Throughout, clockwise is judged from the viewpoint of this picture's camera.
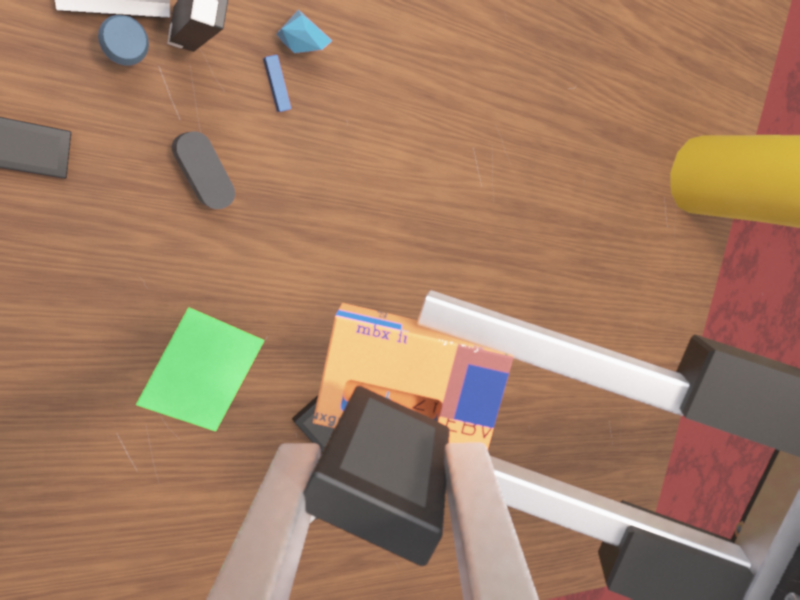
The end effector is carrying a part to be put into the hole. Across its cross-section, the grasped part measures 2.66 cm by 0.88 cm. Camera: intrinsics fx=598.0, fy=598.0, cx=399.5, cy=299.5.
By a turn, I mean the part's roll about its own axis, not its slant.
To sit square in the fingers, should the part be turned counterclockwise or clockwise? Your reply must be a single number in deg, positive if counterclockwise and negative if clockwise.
24.4
